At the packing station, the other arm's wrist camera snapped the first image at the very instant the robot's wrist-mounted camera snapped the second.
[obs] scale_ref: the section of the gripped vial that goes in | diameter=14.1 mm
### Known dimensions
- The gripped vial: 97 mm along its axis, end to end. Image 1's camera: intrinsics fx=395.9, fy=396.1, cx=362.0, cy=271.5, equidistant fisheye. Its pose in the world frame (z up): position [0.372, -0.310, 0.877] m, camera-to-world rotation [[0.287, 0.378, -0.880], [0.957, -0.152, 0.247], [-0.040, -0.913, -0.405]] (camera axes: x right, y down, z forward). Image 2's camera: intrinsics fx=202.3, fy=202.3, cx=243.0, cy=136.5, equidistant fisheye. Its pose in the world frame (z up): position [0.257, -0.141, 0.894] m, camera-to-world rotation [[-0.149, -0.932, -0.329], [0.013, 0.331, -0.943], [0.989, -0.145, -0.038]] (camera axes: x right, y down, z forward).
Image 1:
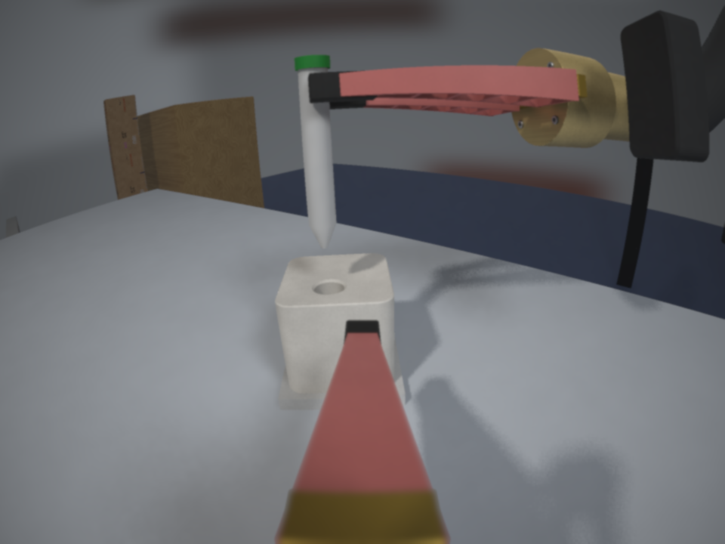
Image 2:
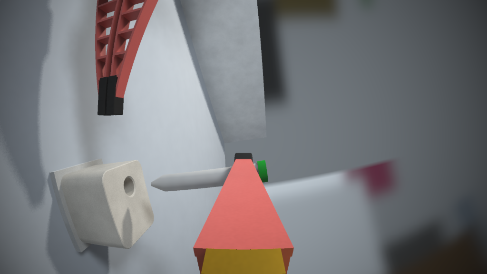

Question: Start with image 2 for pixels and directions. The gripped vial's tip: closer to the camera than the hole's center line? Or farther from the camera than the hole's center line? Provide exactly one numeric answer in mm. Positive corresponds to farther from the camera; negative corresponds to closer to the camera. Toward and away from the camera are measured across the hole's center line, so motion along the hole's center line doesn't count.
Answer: 0.6
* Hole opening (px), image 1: [329, 286]
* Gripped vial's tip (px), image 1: [324, 247]
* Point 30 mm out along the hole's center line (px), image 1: [324, 234]
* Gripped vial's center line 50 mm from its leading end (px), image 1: [317, 151]
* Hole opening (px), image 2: [130, 186]
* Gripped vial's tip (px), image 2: [151, 184]
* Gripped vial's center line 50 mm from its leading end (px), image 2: [207, 178]
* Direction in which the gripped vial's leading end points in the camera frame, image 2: [-0.99, 0.15, 0.04]
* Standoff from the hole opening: 23.2 mm
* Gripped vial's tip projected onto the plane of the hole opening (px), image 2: [130, 185]
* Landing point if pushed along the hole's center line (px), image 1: [327, 287]
